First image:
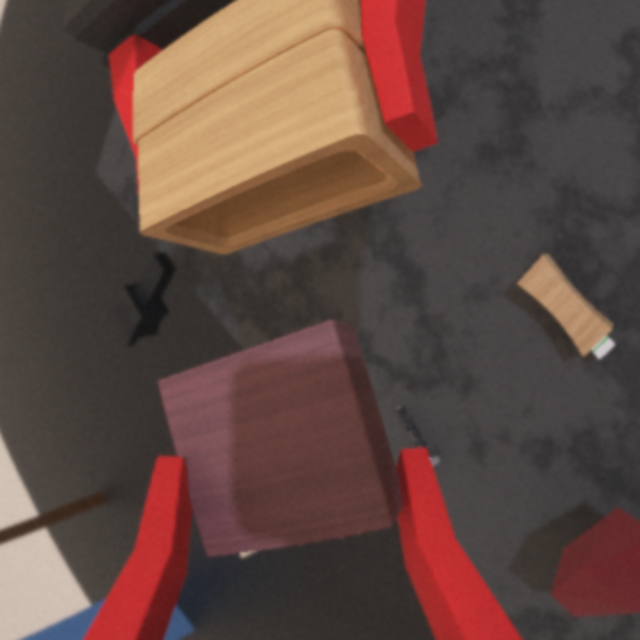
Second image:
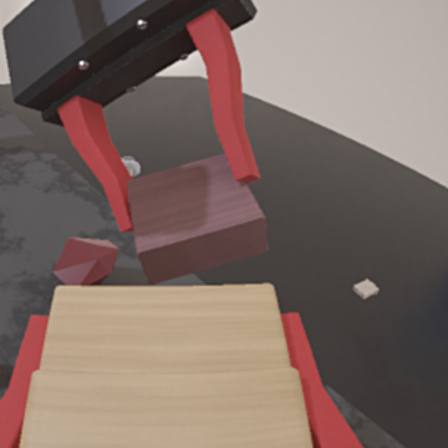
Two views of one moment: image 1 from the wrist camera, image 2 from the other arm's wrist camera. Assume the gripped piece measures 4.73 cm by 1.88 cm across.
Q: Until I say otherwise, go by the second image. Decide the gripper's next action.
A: Tilt the gripped piece's rear end 9° to the right and 3° nearer to the camera, pivoting on its leading end. Twist it 12° anticlockwise, as seen from its rear end. Shift the gripped piece 14.6 mm to the left and 6.2 mm nearer to the camera. Then guide it straight in.
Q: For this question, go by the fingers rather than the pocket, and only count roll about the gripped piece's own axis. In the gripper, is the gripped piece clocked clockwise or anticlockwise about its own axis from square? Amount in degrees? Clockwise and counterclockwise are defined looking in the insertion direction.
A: 22° anticlockwise
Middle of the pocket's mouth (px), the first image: (276, 207)
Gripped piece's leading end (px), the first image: (254, 353)
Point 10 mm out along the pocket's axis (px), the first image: (281, 247)
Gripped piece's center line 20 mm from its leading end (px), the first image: (276, 433)
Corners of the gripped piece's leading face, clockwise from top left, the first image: (156, 381), (332, 318), (354, 324), (196, 379)
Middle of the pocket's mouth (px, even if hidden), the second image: (164, 319)
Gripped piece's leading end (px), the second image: (205, 252)
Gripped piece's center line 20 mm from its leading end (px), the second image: (194, 218)
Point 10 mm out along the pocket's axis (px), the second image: (164, 292)
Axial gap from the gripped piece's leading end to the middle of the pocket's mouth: 31.7 mm
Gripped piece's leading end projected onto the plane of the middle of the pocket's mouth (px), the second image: (213, 327)
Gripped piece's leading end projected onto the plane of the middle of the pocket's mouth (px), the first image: (240, 230)
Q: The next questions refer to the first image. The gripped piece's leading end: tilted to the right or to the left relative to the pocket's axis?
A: Left
